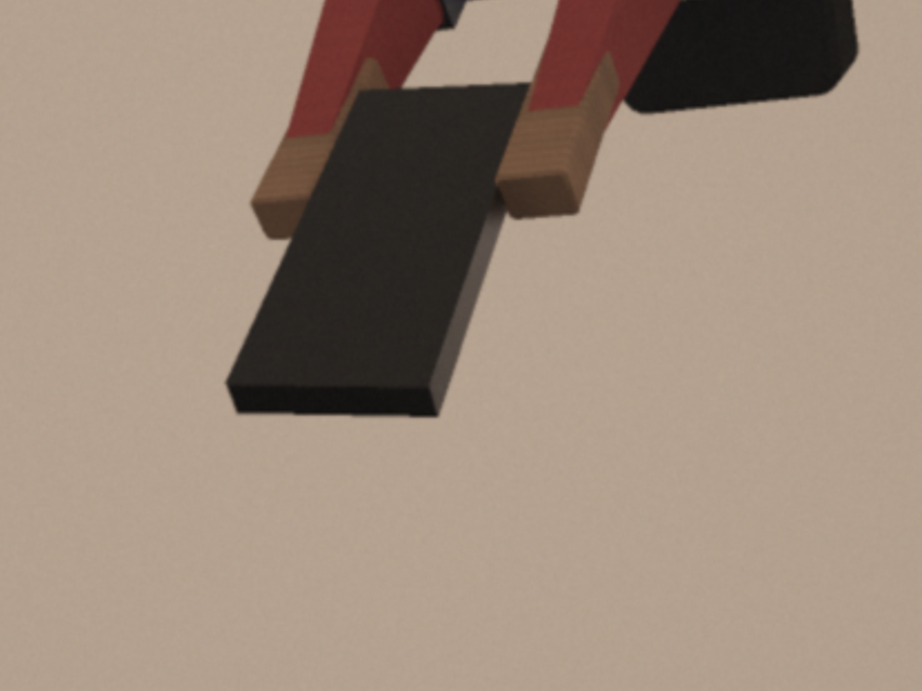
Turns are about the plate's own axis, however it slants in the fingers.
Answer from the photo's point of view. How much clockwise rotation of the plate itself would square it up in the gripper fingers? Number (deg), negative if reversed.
-6.1
